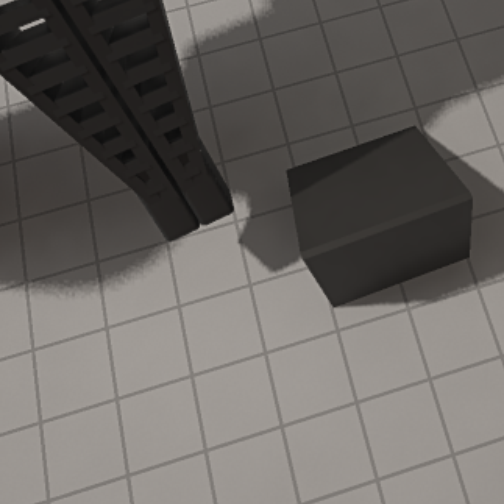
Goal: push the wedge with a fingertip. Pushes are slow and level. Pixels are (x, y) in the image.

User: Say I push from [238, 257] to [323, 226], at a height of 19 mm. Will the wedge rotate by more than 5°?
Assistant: No.
